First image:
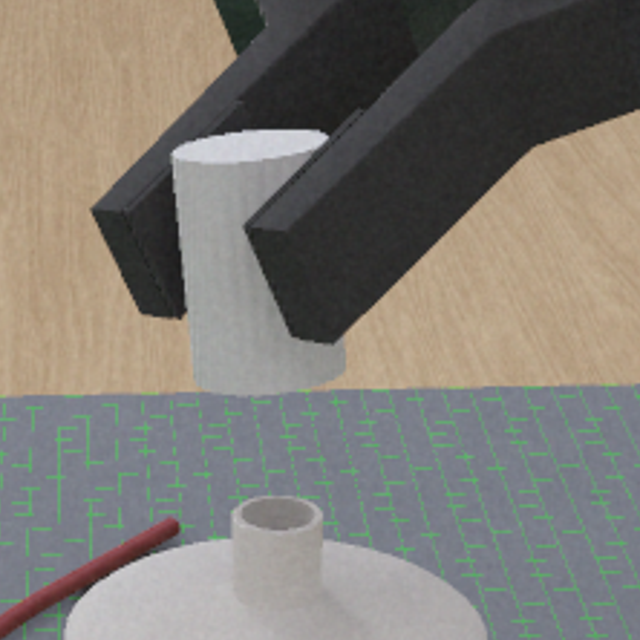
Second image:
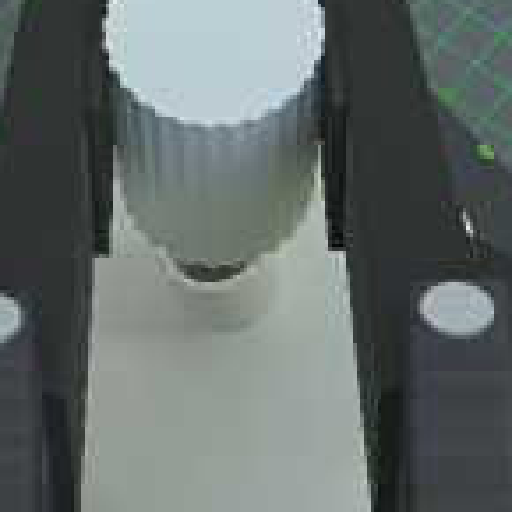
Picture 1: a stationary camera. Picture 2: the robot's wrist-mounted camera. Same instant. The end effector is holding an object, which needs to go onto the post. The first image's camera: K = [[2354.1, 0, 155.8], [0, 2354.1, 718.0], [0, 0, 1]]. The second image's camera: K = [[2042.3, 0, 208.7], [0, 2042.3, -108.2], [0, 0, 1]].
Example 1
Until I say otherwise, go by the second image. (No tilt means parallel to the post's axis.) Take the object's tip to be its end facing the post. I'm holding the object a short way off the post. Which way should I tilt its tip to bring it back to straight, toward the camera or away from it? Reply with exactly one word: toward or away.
toward
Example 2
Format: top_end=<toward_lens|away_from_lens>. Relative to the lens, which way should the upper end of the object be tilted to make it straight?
top_end=away_from_lens
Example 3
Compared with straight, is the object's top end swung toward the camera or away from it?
The top end is swung toward the camera.
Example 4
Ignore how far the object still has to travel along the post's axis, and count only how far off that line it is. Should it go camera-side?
No.
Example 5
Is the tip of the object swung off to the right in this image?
No.
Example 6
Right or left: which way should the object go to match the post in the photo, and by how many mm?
Left, 2 mm
